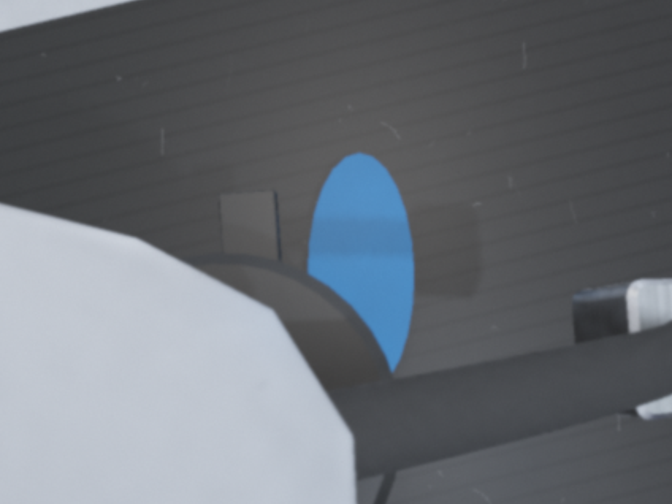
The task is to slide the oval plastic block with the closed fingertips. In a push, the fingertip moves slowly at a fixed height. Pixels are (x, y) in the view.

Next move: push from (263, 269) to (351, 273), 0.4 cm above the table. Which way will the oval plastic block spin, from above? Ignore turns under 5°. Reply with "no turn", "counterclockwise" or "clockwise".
no turn
